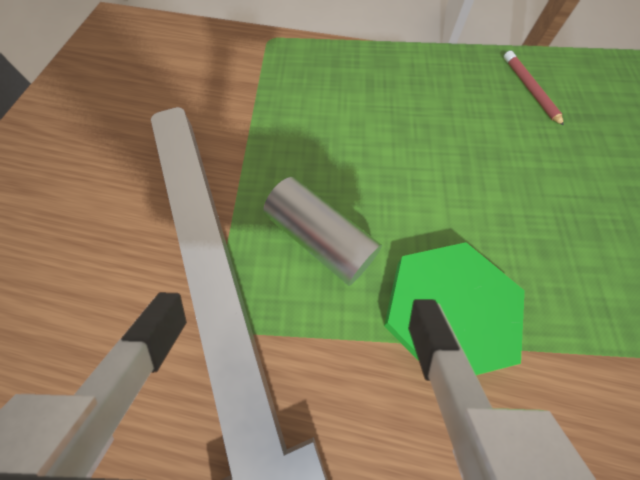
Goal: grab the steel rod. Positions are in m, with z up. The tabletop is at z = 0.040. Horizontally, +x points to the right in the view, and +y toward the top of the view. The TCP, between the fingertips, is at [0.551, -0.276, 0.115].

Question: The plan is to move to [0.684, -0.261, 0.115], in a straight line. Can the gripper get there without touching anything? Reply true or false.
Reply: true
